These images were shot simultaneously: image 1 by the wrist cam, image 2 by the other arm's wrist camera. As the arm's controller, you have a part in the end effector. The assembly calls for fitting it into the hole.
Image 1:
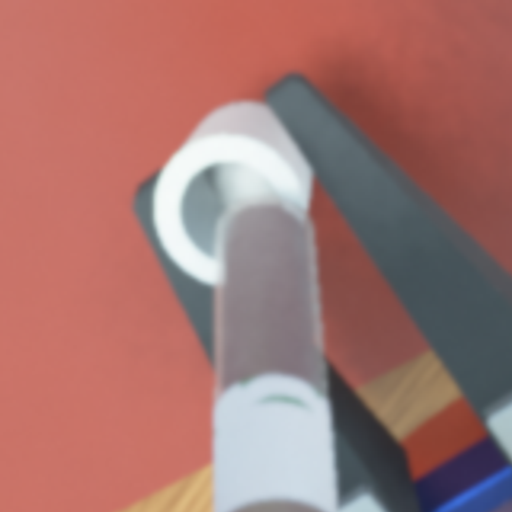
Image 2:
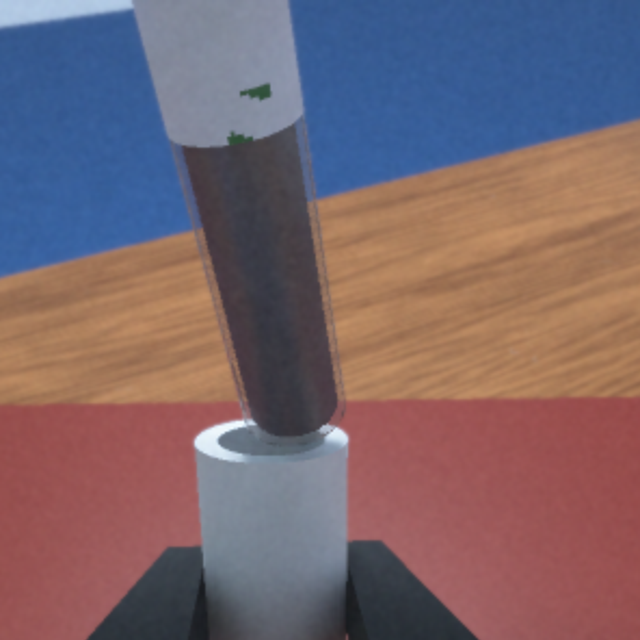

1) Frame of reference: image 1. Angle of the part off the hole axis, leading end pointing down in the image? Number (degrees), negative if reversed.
-23
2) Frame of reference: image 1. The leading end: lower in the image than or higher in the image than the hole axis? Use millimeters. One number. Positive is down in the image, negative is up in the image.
+1.5
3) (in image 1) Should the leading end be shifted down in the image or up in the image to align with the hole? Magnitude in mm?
up, 1.5 mm
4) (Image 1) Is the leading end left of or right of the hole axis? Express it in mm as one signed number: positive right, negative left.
+4.9
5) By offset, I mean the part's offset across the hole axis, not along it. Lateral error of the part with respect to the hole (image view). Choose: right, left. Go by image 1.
Right
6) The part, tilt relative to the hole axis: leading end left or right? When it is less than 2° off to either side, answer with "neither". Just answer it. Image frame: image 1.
left
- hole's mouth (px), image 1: (230, 213)
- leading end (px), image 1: (264, 230)
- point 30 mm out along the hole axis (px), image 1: (205, 272)
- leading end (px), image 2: (296, 416)
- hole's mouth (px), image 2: (271, 438)
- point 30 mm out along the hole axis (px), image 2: (264, 194)
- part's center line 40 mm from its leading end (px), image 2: (224, 65)
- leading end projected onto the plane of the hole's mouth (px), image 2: (297, 447)
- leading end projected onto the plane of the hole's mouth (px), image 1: (266, 223)
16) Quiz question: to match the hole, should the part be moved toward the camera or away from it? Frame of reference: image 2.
Away from it
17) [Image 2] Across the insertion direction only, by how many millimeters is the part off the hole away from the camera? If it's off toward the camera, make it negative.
-3.9 mm
